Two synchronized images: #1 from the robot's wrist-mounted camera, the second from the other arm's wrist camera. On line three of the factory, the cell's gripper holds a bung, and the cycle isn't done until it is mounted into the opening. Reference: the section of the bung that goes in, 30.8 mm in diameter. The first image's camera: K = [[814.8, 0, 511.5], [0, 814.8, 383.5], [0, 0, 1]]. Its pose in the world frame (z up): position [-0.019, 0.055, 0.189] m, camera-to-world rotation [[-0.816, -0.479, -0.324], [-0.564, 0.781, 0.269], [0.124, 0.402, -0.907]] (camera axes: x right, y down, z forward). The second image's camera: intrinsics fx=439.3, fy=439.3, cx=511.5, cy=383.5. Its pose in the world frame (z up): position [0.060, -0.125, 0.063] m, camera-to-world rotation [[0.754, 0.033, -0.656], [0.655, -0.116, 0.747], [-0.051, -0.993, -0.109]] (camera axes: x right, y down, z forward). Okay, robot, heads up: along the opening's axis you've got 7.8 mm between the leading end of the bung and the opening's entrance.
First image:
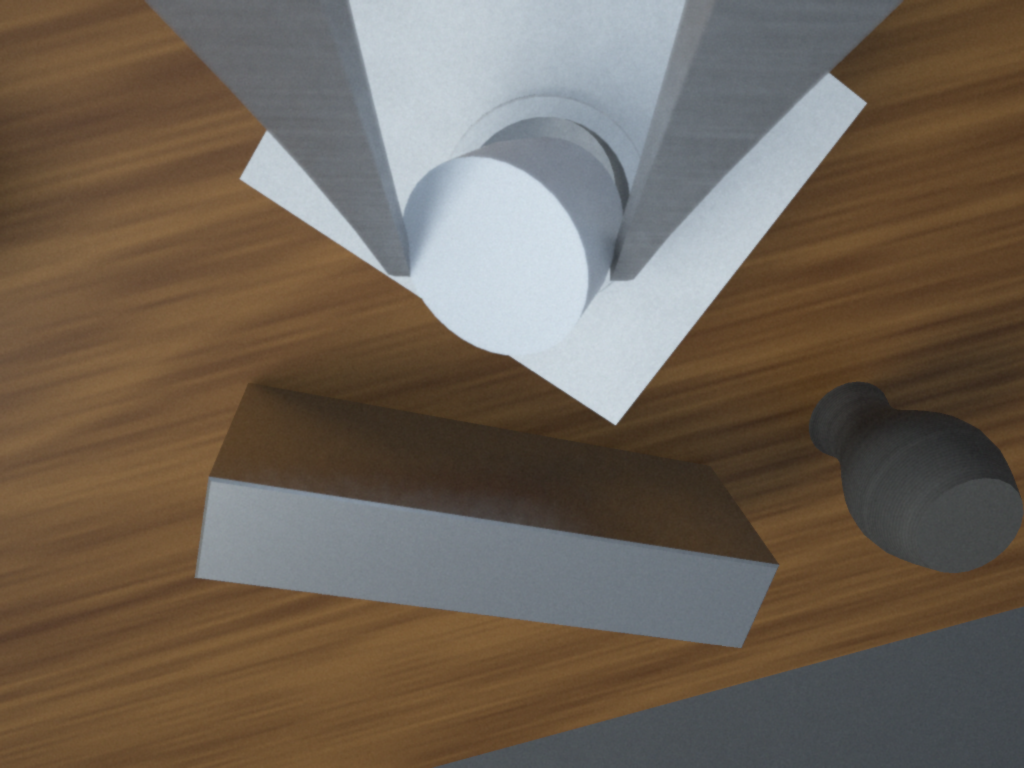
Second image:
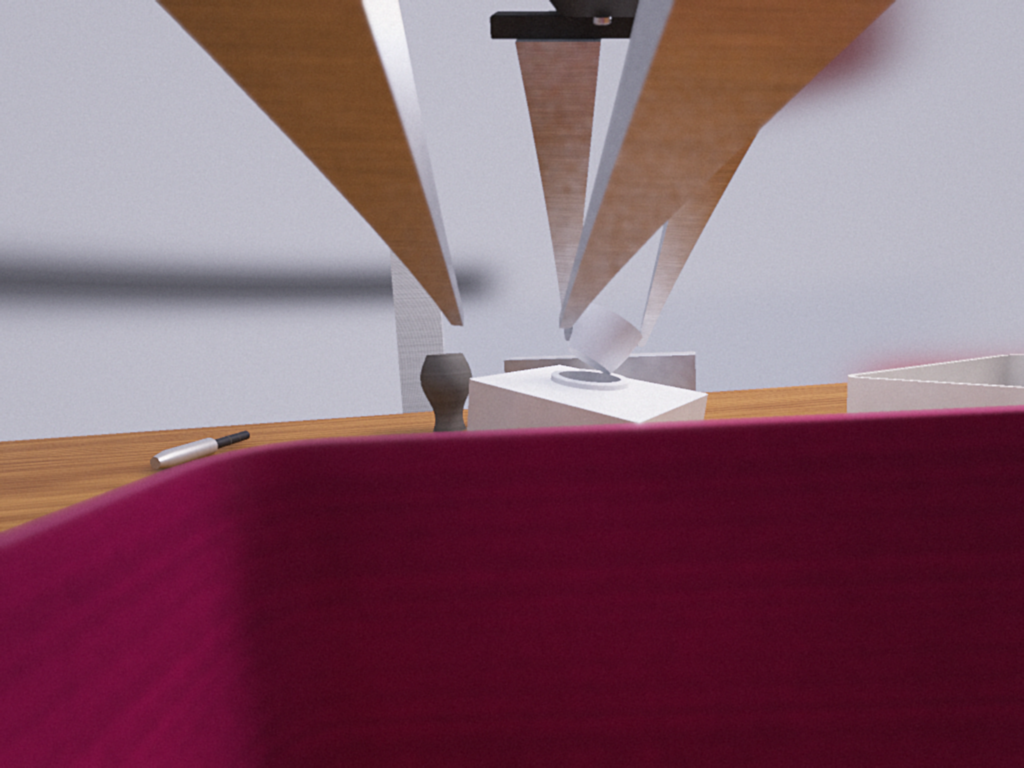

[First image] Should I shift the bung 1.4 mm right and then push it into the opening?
Not yet. That move goes the wrong way. Tilt the bung's back end 27 degrees right and 14 degrees up in the image, pivoting on its leading end. Shift the bung 1.4 mm left. Then push it straight in.

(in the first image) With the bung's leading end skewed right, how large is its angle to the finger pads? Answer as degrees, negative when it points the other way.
+27
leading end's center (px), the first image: (554, 210)
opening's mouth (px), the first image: (544, 206)
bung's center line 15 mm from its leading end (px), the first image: (514, 242)
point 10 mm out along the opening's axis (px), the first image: (546, 213)
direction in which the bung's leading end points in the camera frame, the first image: [0.46, -0.50, 0.73]
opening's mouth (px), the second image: (589, 376)
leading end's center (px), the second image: (588, 360)
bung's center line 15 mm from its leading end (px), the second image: (604, 335)
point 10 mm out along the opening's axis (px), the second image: (591, 356)
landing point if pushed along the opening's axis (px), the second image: (586, 376)
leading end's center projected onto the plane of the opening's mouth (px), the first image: (552, 205)

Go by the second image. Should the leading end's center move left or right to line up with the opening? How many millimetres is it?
1.4 mm right
